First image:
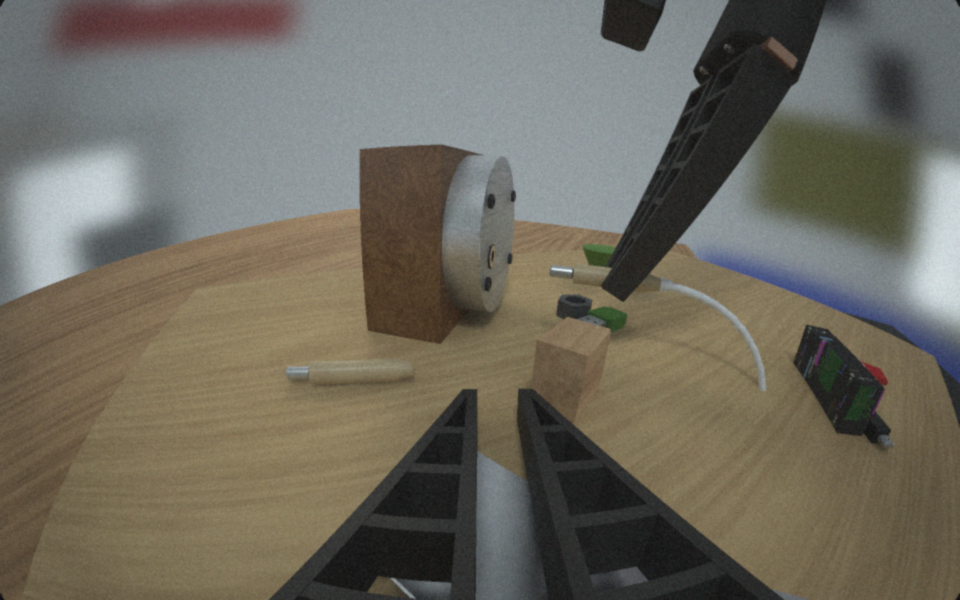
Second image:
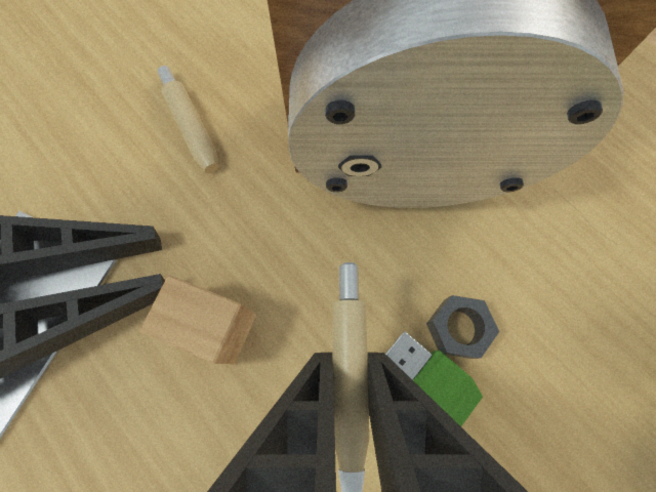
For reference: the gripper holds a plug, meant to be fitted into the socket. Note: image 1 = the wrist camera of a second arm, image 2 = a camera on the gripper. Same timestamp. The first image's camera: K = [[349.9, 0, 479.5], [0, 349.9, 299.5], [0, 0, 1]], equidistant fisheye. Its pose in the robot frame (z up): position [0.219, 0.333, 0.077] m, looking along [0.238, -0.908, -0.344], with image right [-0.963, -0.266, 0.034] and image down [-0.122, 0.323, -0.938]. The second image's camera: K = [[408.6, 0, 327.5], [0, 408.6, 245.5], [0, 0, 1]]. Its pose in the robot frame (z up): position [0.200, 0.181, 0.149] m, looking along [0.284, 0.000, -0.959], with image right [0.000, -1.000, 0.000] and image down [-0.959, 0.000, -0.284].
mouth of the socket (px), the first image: [492, 256]
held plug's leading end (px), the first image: [549, 270]
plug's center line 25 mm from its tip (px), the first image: [603, 277]
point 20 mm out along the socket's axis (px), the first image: [533, 260]
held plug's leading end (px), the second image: [348, 263]
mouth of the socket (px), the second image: [360, 167]
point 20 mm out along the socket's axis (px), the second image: [361, 232]
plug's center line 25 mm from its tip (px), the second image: [349, 355]
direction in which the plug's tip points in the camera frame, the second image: [0.00, -0.96, 0.28]
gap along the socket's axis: 28.4 mm
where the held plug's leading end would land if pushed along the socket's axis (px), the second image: [347, 172]
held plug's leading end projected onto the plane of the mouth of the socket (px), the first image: [490, 264]
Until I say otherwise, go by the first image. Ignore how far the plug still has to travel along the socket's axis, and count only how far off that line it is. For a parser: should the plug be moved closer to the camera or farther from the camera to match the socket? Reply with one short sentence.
It should be moved farther from the camera.
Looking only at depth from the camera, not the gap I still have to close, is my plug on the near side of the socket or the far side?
It's on the near side.
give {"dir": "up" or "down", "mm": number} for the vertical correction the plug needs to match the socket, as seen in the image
{"dir": "up", "mm": 3.9}
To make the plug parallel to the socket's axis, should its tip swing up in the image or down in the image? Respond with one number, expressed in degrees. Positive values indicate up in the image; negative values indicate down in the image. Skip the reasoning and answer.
0
